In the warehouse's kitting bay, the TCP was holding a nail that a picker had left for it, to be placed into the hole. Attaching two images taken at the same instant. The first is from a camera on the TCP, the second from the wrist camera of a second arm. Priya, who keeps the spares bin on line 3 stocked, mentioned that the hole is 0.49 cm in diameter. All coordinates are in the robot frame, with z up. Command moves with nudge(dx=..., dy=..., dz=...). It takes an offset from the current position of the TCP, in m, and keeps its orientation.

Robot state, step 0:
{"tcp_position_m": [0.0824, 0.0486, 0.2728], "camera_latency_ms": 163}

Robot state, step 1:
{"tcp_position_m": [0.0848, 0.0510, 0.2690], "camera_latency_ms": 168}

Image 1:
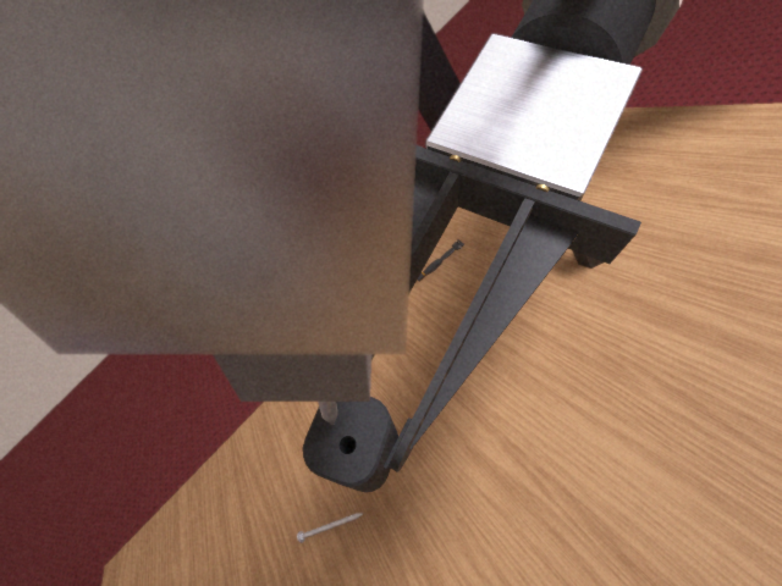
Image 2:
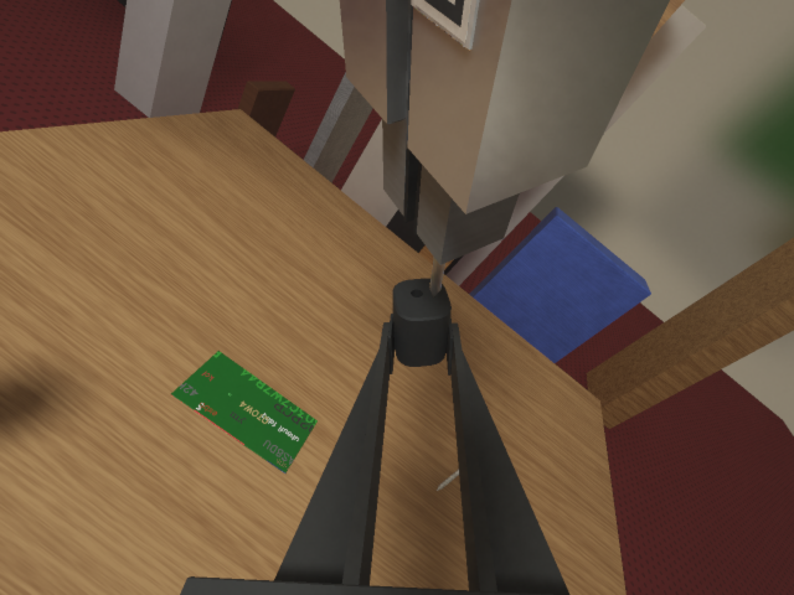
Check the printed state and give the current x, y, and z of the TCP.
[0.0848, 0.0510, 0.2690]
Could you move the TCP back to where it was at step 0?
nudge(dx=-0.0024, dy=-0.0024, dz=0.0038)
